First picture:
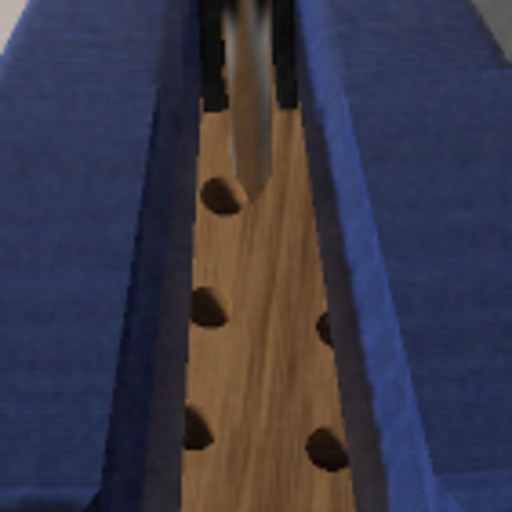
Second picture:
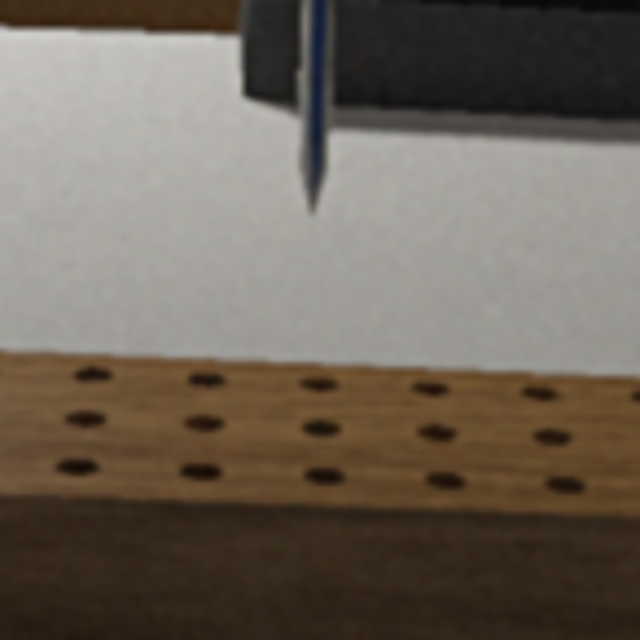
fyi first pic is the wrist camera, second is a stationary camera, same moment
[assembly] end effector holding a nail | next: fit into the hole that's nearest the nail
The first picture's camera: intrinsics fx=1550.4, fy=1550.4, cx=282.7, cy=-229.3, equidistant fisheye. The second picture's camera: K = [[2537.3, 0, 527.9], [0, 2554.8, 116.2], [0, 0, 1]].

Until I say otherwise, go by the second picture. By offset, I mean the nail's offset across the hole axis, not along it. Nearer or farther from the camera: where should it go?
farther
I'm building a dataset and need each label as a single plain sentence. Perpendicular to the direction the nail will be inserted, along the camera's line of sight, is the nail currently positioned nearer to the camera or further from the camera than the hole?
It is positioned nearer to the camera.
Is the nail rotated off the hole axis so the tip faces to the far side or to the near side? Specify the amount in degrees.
11 degrees to the near side
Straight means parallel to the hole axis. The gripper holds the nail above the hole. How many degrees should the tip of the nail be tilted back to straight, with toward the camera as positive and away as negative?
-11°
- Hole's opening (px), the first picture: (208, 307)
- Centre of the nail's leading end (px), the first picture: (254, 200)
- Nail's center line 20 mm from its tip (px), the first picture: (250, 115)
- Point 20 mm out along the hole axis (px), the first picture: (228, 244)
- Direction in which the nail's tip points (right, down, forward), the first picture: [0.01, 0.73, 0.68]
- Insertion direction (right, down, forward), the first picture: [-0.18, 0.72, 0.67]
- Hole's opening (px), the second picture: (321, 428)
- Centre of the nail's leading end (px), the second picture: (312, 214)
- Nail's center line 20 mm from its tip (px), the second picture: (315, 98)
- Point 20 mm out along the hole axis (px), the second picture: (328, 321)
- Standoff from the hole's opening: 39.4 mm
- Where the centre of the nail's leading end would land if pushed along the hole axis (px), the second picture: (298, 429)
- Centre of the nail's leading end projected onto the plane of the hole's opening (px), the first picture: (210, 331)
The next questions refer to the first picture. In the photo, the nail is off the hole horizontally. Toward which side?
The right side
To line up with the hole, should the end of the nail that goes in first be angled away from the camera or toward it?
toward
